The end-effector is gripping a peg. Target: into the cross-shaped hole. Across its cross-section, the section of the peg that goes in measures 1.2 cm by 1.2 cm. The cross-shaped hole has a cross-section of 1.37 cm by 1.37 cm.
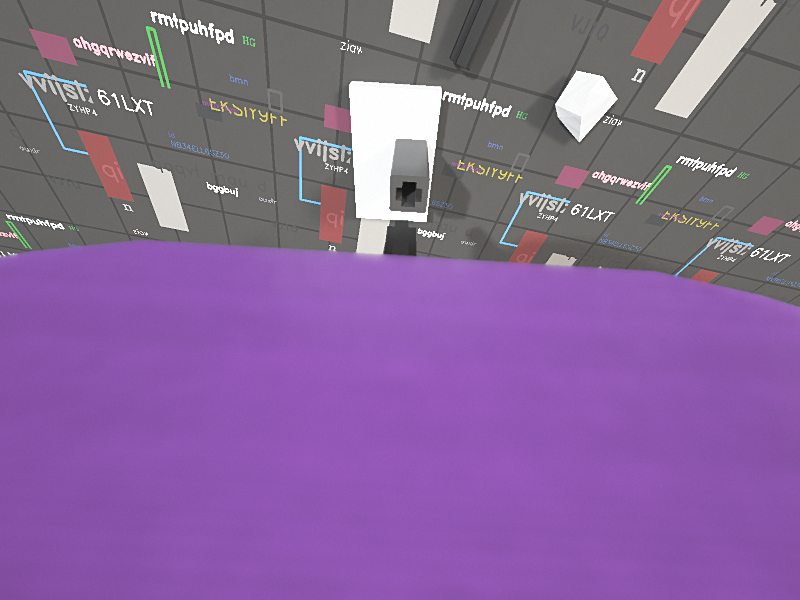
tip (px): (401, 232)
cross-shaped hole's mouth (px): (408, 194)
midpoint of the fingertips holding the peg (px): (398, 293)
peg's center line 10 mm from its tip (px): (400, 244)
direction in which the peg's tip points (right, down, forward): [0.03, -0.65, 0.76]
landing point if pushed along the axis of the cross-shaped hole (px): (404, 191)

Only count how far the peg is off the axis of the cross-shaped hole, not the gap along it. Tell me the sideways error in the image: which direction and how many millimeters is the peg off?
Left, 2.5 mm

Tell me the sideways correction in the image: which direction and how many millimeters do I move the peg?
Right, 2.5 mm

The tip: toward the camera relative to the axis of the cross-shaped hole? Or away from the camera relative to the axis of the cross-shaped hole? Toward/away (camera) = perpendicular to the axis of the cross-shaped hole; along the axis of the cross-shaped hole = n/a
toward

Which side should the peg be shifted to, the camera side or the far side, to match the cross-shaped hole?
The far side, 1.8 mm.

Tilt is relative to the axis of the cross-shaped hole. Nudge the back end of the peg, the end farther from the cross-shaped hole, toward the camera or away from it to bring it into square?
Away from it

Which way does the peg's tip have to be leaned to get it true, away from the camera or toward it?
Toward

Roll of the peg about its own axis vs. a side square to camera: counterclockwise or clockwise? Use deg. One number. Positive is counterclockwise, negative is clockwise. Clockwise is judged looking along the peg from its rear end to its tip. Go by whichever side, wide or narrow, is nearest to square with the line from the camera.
0
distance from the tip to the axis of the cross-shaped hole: 3.1 mm
